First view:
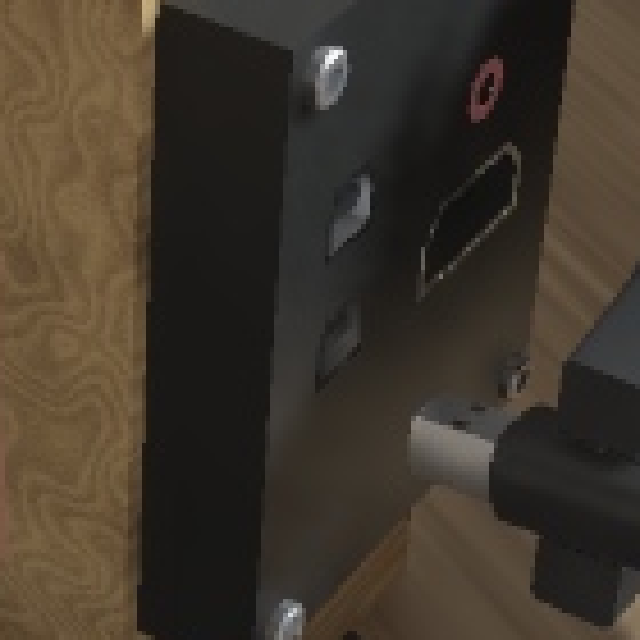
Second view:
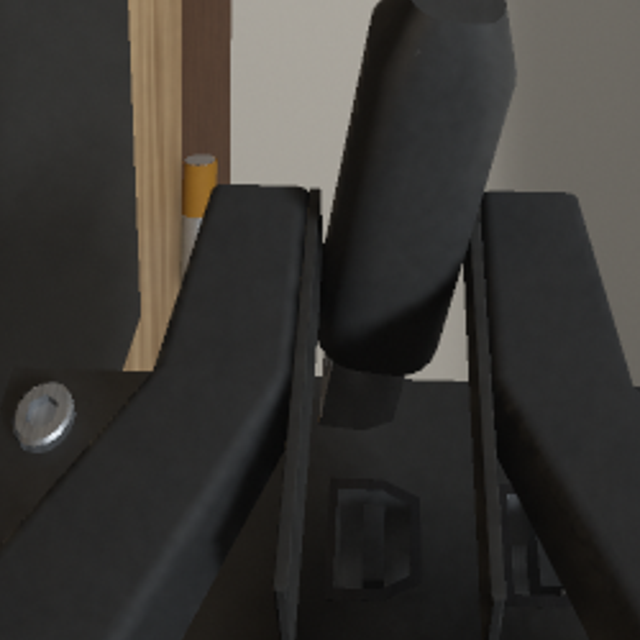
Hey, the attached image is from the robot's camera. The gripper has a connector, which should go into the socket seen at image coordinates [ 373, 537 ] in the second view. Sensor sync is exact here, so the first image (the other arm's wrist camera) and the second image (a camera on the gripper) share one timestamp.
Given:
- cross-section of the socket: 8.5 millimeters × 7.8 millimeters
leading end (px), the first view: [427, 429]
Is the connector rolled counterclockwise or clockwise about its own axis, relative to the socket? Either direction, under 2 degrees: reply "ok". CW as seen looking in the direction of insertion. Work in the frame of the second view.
ok
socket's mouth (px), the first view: [341, 337]
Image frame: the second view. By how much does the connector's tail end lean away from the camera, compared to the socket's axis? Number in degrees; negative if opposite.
5
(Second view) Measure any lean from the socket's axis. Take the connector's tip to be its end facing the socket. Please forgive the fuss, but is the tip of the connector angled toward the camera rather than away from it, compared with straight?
Yes
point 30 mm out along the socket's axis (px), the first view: [572, 433]
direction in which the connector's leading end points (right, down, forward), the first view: [-0.83, -0.24, 0.51]
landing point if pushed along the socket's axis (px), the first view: [309, 379]
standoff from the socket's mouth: 15.4 mm
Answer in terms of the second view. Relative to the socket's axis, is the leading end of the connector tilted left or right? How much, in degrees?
left, 9 degrees
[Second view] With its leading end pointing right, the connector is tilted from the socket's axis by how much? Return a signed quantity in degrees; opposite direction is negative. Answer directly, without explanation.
-9
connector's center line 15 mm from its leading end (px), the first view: [541, 468]
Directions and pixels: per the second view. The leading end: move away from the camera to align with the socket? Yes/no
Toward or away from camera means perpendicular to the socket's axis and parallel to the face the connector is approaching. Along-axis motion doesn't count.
no
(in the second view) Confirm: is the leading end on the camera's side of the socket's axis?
no
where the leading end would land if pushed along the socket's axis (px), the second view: [358, 463]
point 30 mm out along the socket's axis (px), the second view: [372, 383]
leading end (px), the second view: [356, 389]
